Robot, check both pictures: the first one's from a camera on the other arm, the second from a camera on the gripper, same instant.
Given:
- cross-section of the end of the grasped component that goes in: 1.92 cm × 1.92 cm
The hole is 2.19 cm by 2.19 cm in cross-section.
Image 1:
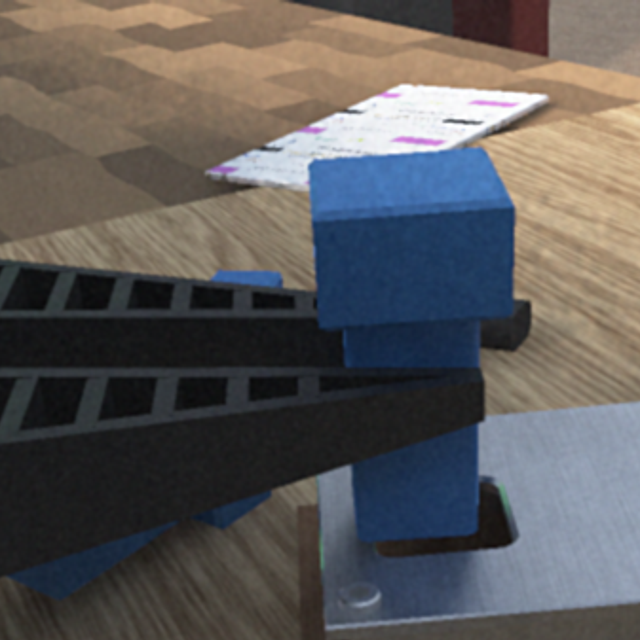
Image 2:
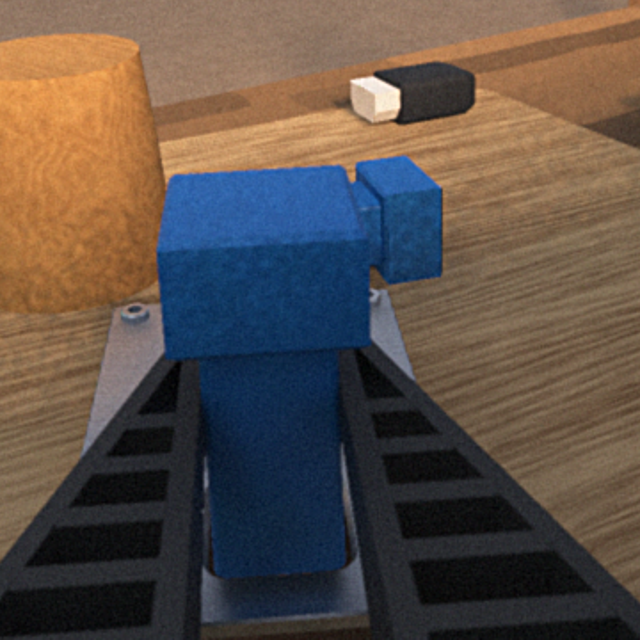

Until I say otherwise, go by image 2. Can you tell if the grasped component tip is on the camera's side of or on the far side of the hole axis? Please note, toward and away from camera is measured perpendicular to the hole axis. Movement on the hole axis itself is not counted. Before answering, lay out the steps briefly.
Image 2: tip at x=278, y=532, hole at x=277, y=520
Image 1: tip at x=412, y=509, hole at x=439, y=514
Let g be the gap along the axis, d the offset away from image 2's camera, and s the offset to the right in image 2
s ≈ -0.1 mm
In image 2 it looks -1.7 mm out along the axis: 0.77 g + 0.64 d = -1.7
In image 1 it looks -4.3 mm across the axis (right is positive): 1.0 d + 0.08 s = -4.3
Solving: g = 1.4 mm, d = -4.3 mm
=> camera's side
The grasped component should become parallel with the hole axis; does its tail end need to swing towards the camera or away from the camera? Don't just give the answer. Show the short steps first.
If it were straight, the grasped component would be seen about 50° from end-on
It's seen about 51° from end-on
Its tail end leans 51 - 50 = 1° away from the camera, so its tip points towards the camera
=> towards
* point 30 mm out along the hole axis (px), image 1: x=432, y=346
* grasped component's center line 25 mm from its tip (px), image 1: x=409, y=370
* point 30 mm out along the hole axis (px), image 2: x=268, y=353
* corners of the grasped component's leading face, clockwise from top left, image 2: x=219, y=498, x=331, y=490, x=343, y=569, x=218, y=579
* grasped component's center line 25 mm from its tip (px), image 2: x=270, y=388
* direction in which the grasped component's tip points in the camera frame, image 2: [0.05, 0.96, 0.27]
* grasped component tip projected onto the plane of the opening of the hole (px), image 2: x=278, y=539
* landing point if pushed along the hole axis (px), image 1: x=413, y=516
